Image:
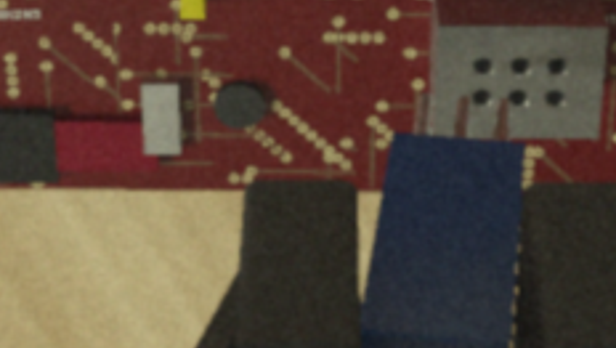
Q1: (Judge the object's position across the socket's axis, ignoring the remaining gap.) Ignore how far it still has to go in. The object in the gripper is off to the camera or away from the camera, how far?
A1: To the camera, 2 mm.
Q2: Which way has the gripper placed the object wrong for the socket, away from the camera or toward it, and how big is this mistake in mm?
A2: Toward the camera, 2 mm.
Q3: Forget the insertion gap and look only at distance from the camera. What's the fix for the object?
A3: Move it away from the camera.
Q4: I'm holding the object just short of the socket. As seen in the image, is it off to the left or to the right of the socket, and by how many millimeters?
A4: To the left, 6 mm
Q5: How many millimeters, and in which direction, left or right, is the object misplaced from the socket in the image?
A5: 6 mm, left
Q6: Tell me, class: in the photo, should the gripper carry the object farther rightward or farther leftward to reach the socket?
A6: It should carry it farther rightward.
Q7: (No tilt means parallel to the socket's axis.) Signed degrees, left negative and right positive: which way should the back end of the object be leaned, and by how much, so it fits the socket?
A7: +8°
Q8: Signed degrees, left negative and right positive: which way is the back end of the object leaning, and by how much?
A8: -8°
